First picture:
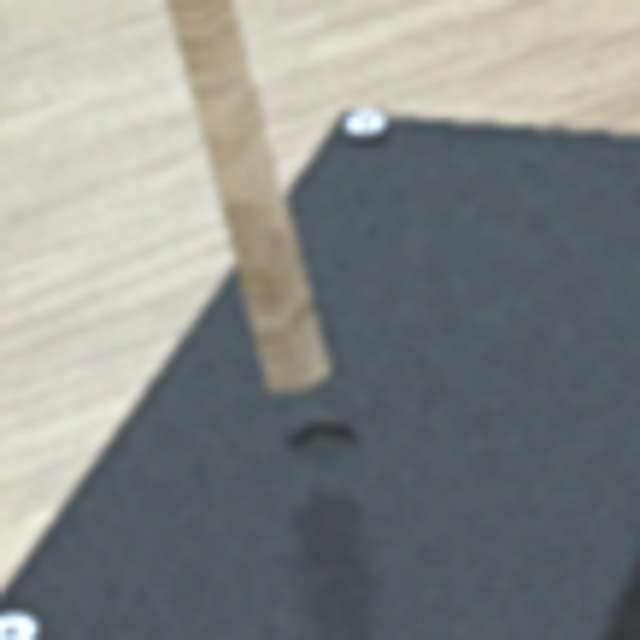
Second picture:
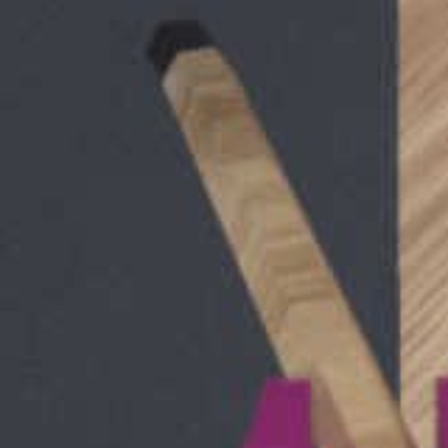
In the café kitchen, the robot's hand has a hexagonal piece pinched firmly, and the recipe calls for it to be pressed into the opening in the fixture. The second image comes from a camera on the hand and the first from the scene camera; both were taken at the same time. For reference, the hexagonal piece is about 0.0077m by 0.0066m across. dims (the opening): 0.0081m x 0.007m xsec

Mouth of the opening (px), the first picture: x=322, y=440
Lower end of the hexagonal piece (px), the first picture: x=297, y=374
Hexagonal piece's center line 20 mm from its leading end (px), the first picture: x=253, y=206
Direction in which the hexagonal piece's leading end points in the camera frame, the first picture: [0.21, 0.92, 0.33]
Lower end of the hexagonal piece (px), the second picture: x=198, y=77
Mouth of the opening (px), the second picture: x=181, y=51
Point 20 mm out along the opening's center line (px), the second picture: x=190, y=131
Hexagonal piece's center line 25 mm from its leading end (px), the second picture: x=256, y=206
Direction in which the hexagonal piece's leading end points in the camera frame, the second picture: [-0.25, -0.58, 0.77]
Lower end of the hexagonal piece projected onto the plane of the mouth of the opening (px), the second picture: x=193, y=43
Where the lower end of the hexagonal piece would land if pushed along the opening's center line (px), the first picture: x=307, y=443
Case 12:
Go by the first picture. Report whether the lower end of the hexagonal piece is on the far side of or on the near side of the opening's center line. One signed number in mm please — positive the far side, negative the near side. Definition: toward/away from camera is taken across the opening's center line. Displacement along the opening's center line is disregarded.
-0.1
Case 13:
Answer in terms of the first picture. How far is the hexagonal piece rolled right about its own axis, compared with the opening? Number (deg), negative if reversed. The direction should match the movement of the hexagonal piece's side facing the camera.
0
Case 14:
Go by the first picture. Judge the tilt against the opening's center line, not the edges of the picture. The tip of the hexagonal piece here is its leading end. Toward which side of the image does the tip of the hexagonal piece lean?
Right
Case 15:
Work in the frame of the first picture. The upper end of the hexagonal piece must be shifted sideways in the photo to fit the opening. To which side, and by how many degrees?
Right, 6°
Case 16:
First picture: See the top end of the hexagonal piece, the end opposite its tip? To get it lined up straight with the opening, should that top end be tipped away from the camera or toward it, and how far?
Toward the camera, 9 degrees.
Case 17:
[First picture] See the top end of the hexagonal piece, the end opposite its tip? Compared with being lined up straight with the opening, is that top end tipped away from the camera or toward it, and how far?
Away from the camera, 9 degrees.
